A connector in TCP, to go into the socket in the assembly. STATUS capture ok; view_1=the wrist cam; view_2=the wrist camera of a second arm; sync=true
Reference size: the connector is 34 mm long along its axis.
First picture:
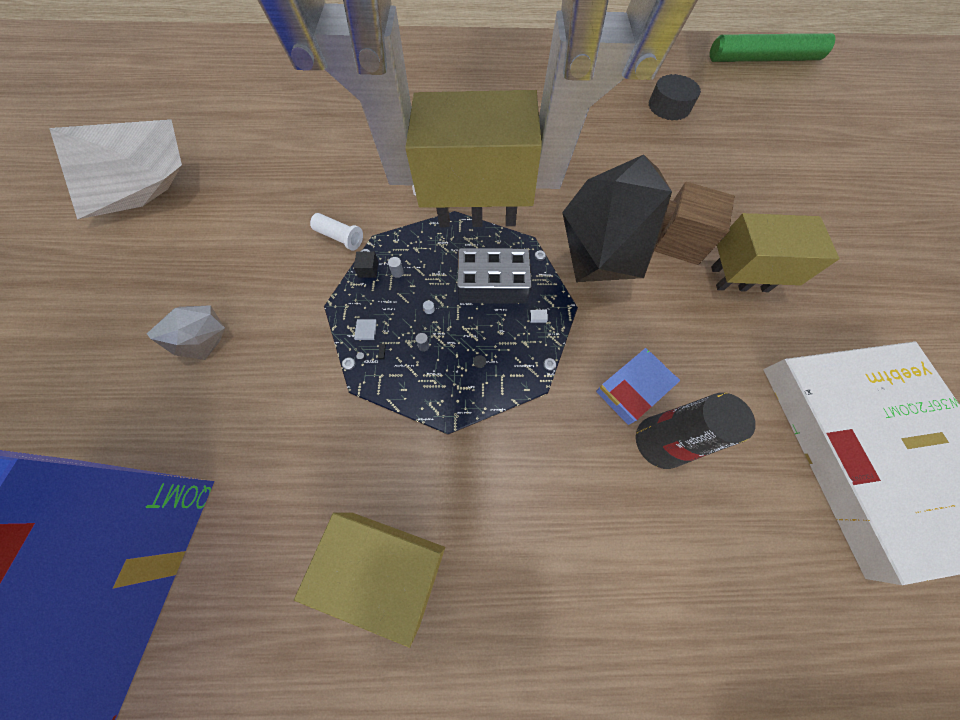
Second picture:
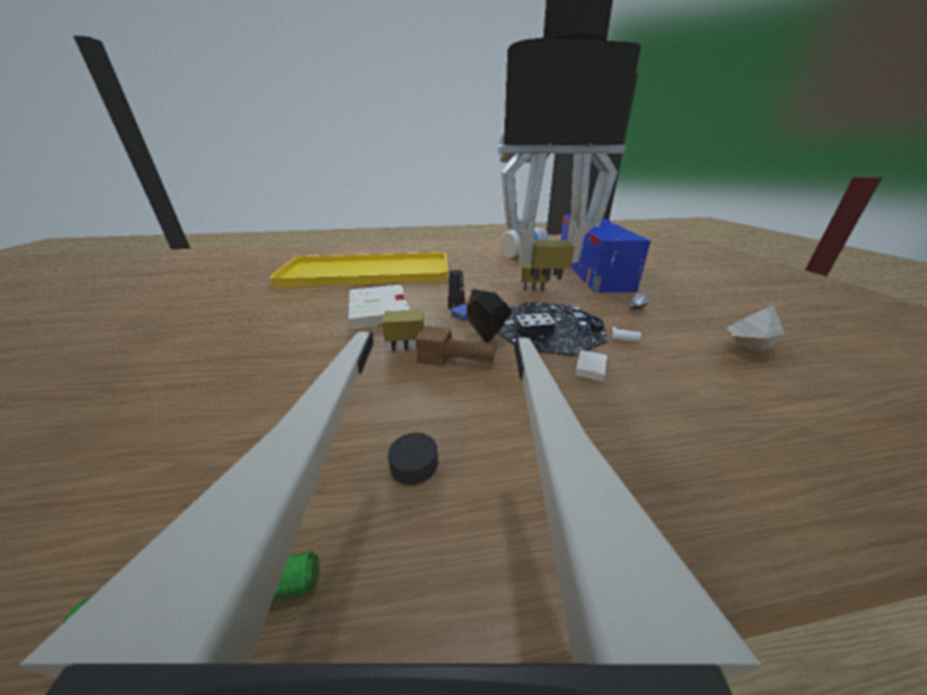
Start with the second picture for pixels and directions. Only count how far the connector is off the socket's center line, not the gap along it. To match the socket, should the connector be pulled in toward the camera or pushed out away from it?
Pulled in
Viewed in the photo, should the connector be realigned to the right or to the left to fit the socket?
Left
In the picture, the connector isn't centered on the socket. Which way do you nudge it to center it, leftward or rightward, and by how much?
Leftward, 5 mm
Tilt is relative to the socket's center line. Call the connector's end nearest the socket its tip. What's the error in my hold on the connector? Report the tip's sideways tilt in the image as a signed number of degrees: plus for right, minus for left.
-3°
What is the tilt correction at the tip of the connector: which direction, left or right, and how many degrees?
Right, 3°
